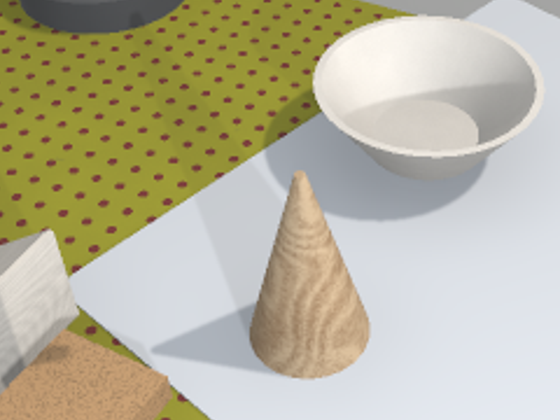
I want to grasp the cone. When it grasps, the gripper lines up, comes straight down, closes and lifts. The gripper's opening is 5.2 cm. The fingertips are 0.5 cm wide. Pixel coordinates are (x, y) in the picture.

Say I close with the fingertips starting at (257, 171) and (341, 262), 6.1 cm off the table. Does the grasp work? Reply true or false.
true
